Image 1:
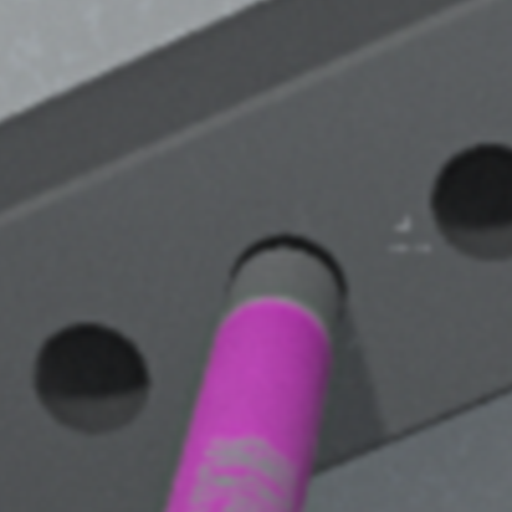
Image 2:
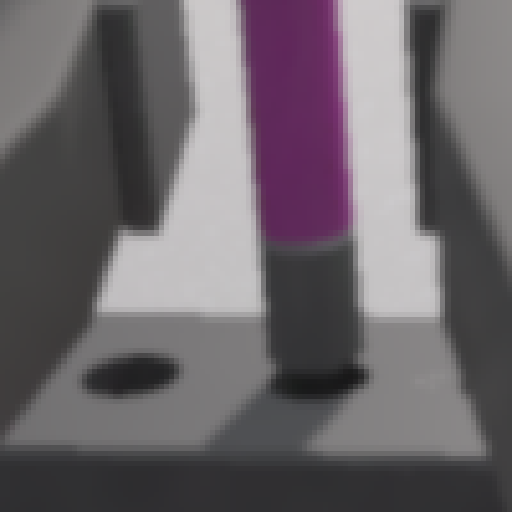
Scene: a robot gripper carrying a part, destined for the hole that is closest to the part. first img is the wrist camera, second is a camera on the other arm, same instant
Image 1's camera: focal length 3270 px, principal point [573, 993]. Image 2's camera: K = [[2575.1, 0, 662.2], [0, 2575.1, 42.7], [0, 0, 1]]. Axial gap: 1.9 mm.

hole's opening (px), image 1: [288, 292]
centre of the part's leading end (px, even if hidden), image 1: [286, 300]
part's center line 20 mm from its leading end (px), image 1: [266, 384]
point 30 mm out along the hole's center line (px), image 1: [257, 421]
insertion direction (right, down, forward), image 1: [0.00, -0.50, 0.86]
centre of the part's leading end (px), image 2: [317, 360]
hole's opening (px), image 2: [319, 378]
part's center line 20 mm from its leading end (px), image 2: [301, 161]
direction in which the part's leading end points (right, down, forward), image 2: [0.03, 0.95, 0.31]
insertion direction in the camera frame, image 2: [0.03, 0.95, 0.31]
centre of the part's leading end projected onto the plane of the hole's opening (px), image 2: [318, 379]
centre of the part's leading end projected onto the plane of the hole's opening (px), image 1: [288, 292]

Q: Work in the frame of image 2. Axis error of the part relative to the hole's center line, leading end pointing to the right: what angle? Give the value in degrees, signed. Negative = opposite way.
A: 0

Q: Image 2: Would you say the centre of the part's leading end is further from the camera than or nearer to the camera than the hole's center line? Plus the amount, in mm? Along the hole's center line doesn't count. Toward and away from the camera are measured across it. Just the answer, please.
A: 0.0 mm

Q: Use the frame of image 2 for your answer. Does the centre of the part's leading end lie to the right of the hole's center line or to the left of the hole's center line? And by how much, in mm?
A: 0.0 mm
